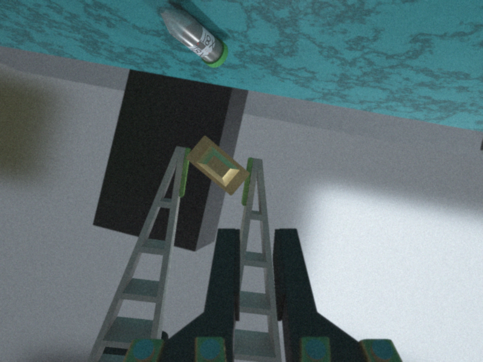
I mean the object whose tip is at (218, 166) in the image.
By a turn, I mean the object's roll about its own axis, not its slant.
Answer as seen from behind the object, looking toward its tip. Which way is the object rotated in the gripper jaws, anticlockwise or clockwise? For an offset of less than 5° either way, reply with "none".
Anticlockwise
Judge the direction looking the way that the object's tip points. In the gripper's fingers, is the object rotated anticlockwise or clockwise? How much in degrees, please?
Anticlockwise, 32°
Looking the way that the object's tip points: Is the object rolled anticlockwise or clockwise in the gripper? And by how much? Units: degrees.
Anticlockwise, 32°
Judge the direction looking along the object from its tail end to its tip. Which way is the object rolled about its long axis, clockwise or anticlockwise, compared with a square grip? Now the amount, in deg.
Anticlockwise, 32°
